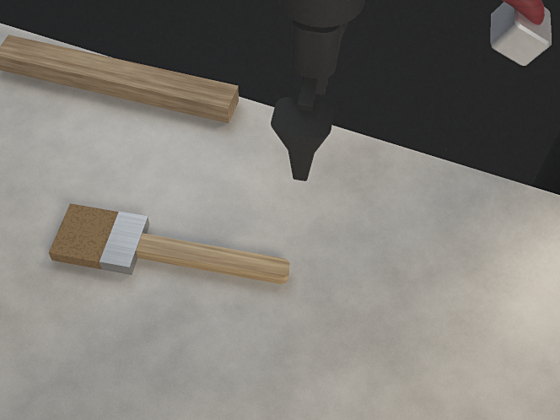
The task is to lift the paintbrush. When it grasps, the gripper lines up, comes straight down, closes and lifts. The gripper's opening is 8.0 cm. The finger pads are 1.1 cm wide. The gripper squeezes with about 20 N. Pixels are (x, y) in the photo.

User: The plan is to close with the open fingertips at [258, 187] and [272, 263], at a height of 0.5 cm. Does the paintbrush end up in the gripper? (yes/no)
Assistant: no
